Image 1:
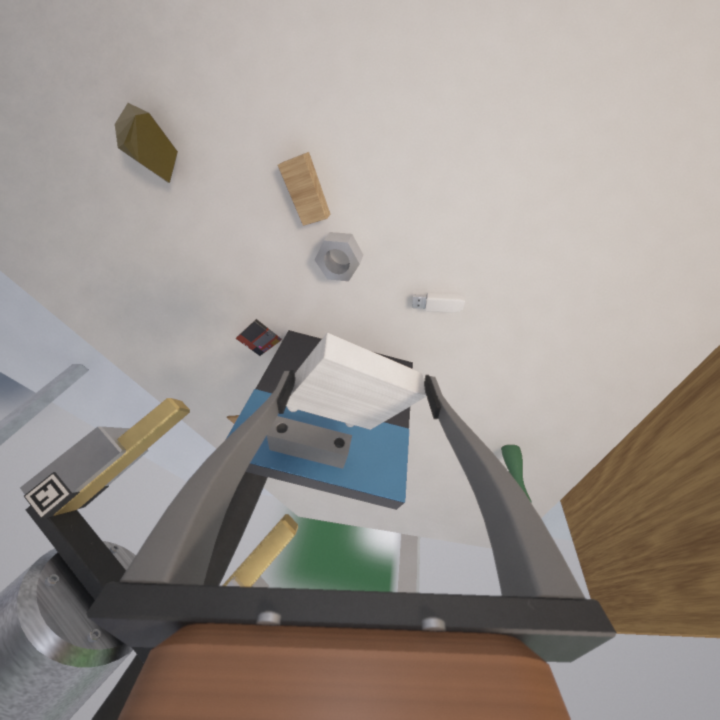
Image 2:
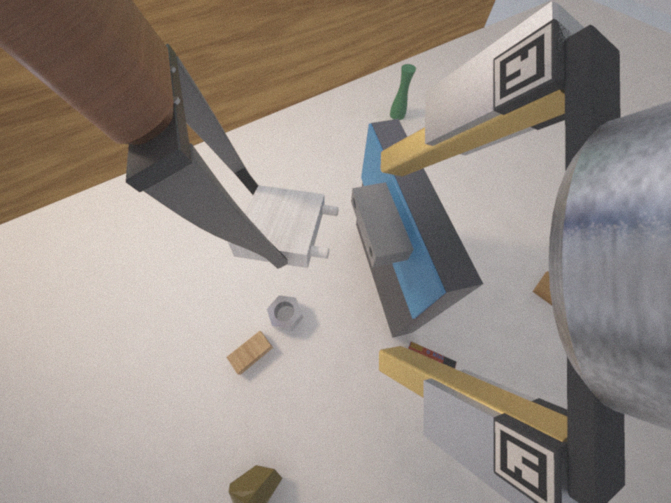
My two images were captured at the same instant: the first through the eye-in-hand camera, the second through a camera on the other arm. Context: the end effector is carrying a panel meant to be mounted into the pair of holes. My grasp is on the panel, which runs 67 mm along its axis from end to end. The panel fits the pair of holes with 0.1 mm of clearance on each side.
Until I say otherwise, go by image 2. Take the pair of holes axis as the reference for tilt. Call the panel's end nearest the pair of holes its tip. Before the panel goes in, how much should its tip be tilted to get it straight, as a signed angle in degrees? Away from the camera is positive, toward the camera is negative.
+13°
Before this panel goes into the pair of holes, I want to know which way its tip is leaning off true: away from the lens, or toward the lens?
Toward the lens
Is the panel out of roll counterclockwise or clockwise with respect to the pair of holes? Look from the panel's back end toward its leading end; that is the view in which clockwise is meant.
Counterclockwise
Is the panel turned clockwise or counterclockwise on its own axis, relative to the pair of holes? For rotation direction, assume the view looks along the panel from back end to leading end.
Counterclockwise
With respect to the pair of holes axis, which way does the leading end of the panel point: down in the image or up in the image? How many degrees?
19 deg down
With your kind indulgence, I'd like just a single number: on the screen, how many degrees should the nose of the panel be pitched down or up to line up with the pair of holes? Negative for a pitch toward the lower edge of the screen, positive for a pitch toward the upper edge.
+19°
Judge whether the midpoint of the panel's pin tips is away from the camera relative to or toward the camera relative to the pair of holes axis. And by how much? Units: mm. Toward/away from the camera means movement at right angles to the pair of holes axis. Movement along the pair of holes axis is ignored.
9 mm away
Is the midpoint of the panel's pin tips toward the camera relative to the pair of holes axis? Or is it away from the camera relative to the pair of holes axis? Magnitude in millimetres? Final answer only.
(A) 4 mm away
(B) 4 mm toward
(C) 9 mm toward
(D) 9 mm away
D
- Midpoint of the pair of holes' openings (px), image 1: (310, 435)
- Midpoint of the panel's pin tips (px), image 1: (322, 414)
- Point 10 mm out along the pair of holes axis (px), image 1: (311, 428)
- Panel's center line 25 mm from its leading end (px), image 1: (340, 399)
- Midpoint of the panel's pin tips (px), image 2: (333, 231)
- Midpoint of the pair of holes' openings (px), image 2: (362, 226)
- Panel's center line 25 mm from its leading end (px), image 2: (300, 226)
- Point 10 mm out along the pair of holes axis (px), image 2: (348, 229)
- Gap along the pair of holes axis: 20 mm
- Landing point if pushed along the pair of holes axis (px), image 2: (359, 226)
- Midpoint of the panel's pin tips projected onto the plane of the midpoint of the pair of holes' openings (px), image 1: (320, 428)
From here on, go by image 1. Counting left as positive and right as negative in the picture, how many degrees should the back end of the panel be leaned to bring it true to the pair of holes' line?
23°
